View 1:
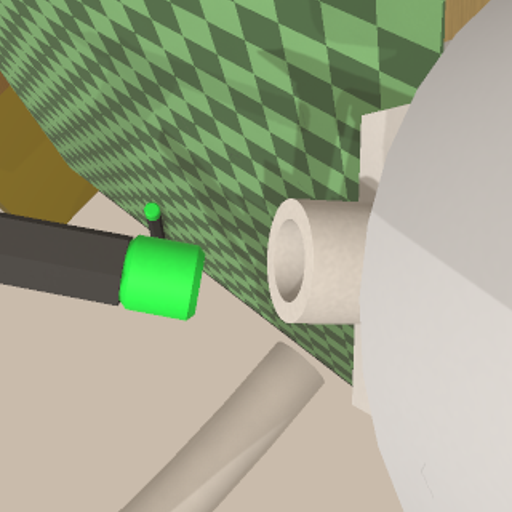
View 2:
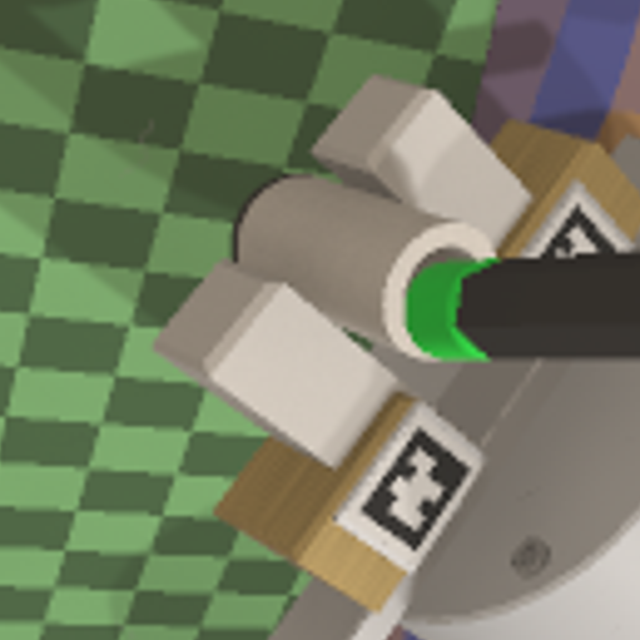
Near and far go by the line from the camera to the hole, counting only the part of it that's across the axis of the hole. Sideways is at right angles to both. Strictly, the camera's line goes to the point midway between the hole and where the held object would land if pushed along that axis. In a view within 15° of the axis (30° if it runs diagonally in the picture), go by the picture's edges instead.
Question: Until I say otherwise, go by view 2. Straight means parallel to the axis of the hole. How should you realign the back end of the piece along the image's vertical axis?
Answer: Tilt it down
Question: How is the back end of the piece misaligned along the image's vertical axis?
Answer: Tilted up
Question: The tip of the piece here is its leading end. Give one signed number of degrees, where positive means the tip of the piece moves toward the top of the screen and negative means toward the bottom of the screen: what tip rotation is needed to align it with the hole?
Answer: 12
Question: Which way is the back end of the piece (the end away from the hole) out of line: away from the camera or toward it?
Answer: Toward it
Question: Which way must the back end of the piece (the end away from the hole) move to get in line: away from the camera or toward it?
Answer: Away from the camera
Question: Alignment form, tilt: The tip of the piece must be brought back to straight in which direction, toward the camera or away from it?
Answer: The tip must be brought back 12° toward the camera.
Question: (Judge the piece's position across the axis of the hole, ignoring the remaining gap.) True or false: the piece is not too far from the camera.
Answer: True
